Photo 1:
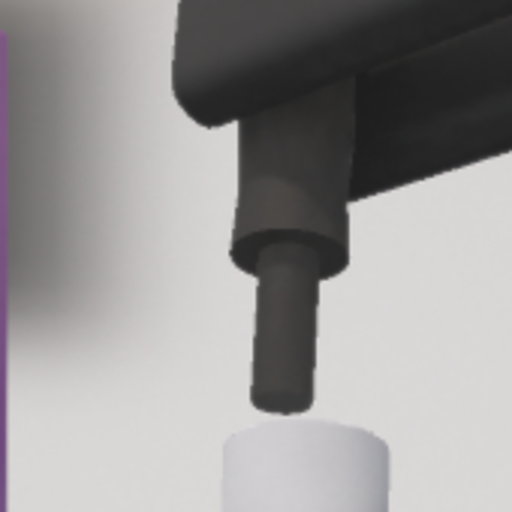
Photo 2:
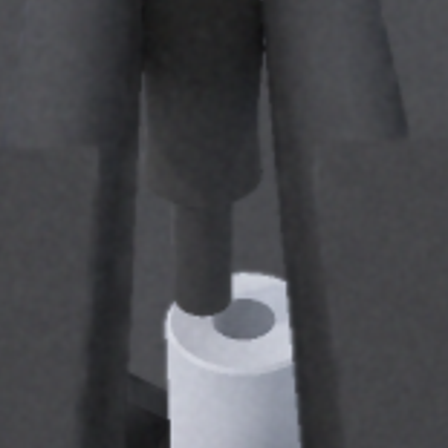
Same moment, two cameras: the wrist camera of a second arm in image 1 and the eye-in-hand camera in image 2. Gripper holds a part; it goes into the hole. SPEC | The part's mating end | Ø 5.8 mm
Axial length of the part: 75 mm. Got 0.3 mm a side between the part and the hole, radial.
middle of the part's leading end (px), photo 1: (281, 403)
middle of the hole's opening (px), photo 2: (243, 318)
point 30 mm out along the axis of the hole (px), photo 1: (313, 156)
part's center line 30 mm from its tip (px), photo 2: (201, 29)

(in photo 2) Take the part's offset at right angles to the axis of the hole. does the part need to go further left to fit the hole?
no
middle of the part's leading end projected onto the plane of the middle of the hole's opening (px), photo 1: (280, 433)
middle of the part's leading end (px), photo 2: (203, 298)
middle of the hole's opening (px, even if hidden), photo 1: (306, 446)
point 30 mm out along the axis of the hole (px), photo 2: (239, 52)
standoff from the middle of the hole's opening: 2.9 mm

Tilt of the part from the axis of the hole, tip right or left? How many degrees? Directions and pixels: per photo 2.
left, 1°

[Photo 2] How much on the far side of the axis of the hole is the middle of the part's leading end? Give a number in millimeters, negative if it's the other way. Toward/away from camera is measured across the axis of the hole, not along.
-0.4
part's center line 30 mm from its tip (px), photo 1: (297, 113)
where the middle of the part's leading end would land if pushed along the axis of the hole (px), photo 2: (203, 322)

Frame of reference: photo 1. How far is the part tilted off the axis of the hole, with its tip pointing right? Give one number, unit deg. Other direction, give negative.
-1
